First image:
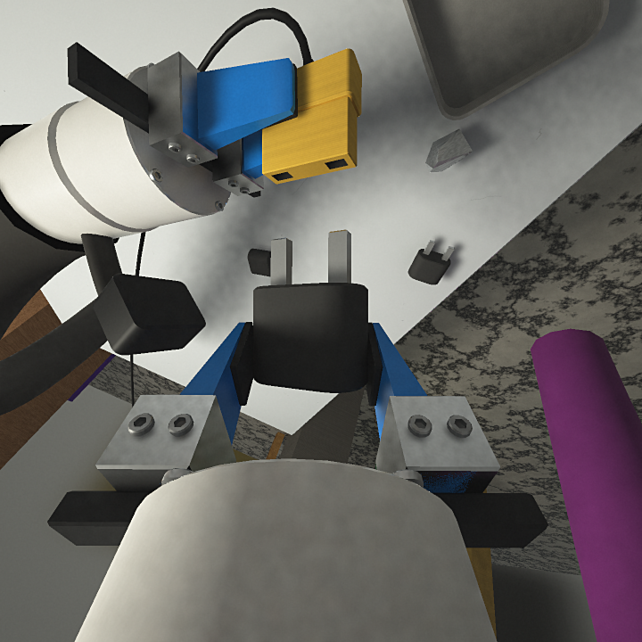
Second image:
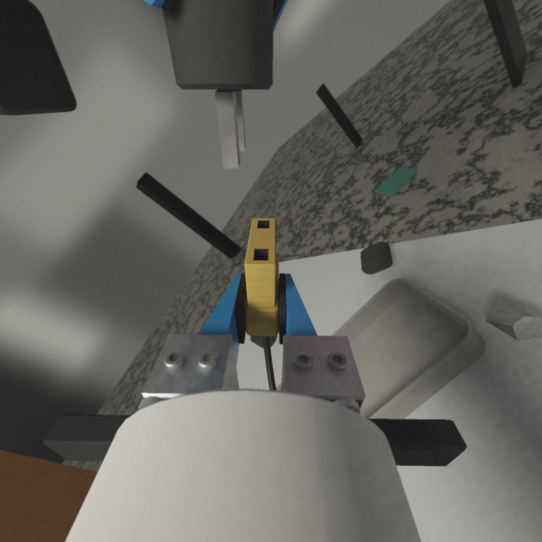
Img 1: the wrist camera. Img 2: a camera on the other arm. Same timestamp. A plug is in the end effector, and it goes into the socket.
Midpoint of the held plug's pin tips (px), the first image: (309, 235)
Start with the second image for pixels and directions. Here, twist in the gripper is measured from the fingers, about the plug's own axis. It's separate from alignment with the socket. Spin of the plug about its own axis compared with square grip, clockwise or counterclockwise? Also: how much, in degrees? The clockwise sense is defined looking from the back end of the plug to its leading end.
25° counterclockwise
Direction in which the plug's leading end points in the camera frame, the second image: [0.00, 0.80, 0.60]
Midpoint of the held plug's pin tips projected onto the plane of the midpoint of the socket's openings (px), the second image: (242, 232)
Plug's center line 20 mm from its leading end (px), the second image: (229, 76)
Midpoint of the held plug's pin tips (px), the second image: (236, 157)
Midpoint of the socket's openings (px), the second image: (262, 237)
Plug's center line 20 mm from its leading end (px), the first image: (309, 295)
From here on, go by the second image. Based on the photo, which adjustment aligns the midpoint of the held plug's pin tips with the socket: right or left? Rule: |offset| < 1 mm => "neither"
Right
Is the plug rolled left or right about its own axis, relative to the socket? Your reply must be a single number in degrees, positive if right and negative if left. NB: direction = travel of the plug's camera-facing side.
+1
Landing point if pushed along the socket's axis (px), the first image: (309, 157)
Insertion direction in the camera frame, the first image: [0.00, -1.00, -0.01]
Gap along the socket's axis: 26.2 mm
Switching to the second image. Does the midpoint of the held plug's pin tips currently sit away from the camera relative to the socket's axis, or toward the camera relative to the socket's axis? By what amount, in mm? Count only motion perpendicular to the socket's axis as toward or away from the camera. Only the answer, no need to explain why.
5.2 mm away
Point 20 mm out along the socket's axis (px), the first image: (308, 225)
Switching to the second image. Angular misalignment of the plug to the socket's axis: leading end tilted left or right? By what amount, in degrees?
0°
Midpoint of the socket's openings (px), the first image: (308, 170)
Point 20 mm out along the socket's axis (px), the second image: (261, 182)
